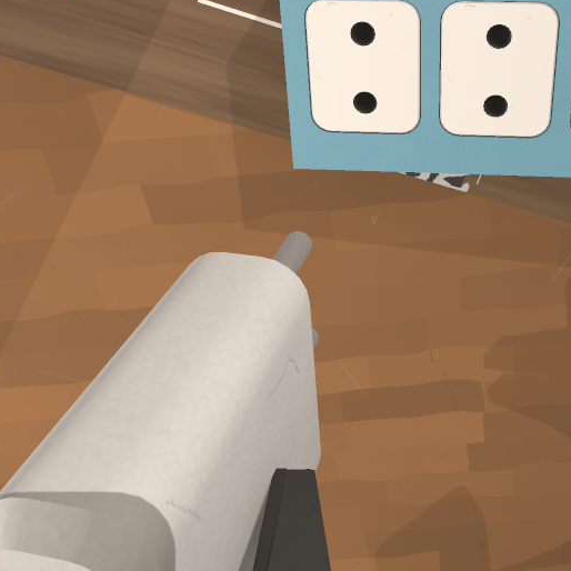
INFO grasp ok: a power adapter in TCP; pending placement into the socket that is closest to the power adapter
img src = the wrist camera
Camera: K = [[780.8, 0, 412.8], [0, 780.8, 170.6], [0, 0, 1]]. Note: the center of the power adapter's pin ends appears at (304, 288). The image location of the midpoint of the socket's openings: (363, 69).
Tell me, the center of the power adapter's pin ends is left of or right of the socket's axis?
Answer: Right
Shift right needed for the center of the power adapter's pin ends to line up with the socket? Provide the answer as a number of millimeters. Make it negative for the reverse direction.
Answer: -3.4
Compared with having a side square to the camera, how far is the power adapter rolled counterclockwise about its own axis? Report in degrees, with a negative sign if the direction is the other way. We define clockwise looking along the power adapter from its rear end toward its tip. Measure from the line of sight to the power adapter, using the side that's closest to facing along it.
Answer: +27.7
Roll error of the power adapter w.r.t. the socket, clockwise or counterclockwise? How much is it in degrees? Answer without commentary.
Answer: 0.0 deg
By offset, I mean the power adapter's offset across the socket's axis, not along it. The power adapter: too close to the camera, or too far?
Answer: Too far
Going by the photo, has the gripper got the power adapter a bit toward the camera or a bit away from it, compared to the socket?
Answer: A bit away from the camera, 7.6 mm.
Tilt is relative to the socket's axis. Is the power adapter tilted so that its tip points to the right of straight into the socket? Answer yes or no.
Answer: yes
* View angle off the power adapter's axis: 40.4 deg
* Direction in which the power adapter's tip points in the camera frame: [0.21, -0.44, 0.87]
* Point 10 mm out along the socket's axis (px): (358, 82)
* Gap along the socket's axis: 85.1 mm
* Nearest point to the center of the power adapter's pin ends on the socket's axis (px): (297, 247)
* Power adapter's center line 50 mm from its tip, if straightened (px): (217, 551)
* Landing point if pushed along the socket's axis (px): (367, 98)
